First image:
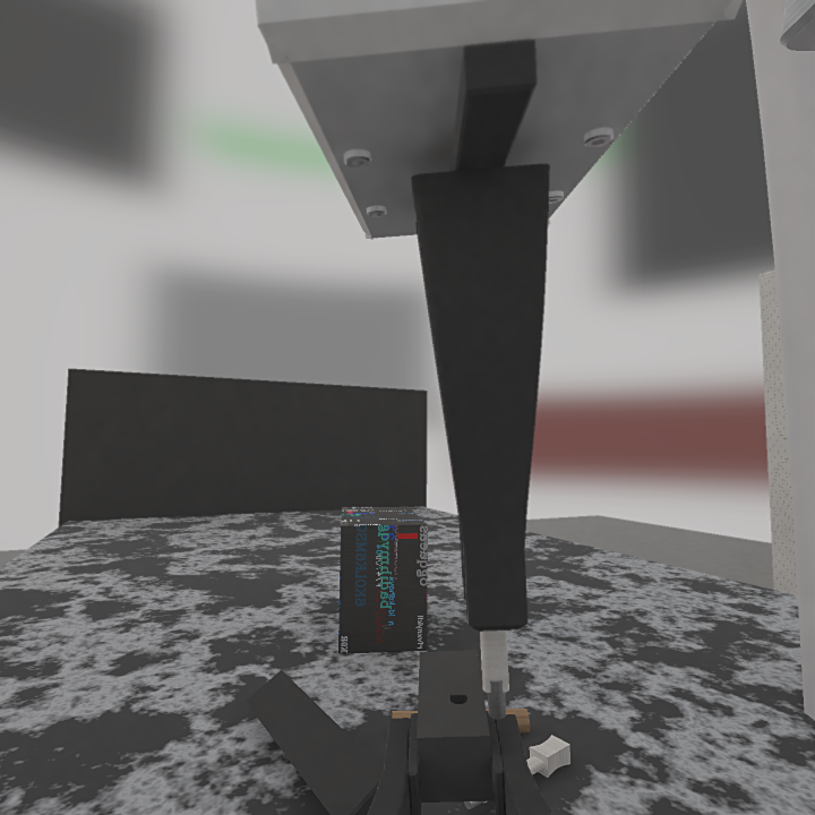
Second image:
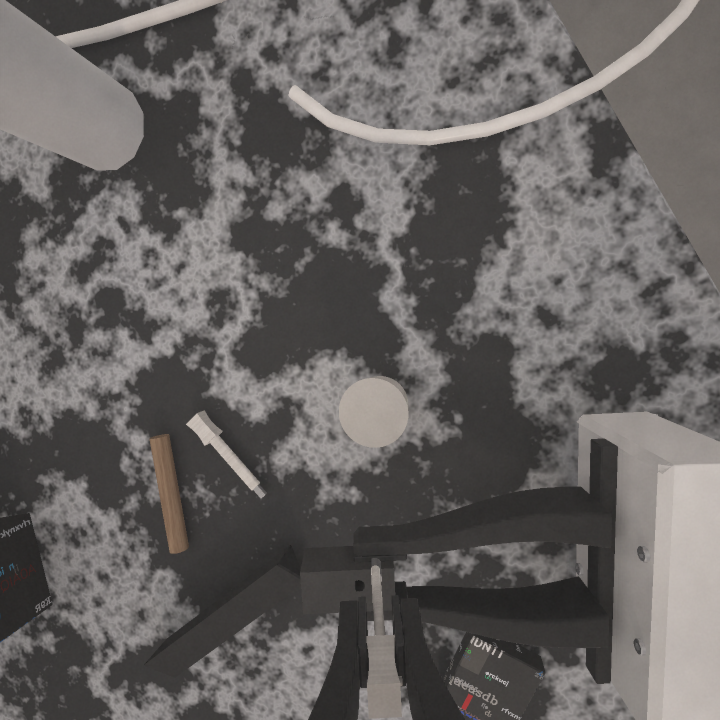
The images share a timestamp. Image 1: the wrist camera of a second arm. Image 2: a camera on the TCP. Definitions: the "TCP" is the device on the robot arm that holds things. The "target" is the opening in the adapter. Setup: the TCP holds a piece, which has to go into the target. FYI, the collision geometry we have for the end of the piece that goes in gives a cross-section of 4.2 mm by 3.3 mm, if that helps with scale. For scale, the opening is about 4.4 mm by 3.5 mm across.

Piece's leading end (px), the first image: (497, 713)
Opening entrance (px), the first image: (458, 698)
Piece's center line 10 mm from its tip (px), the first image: (495, 674)
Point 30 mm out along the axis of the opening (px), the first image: (451, 583)
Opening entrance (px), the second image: (358, 585)
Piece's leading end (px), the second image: (374, 562)
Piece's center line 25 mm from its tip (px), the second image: (378, 610)
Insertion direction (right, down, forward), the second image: [0.00, -0.14, 0.99]
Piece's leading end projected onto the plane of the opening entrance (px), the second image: (374, 562)
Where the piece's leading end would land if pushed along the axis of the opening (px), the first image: (497, 714)
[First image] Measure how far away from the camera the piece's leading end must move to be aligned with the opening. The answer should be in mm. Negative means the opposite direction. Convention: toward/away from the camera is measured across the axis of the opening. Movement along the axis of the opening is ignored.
6
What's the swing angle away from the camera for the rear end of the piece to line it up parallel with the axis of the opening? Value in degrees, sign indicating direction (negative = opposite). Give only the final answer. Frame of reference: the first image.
1
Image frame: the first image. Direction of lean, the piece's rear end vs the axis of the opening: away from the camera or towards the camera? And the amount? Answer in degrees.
Towards, 1°
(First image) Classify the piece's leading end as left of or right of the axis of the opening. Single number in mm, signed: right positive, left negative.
9
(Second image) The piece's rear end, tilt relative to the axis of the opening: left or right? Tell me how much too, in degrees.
Right, 1°
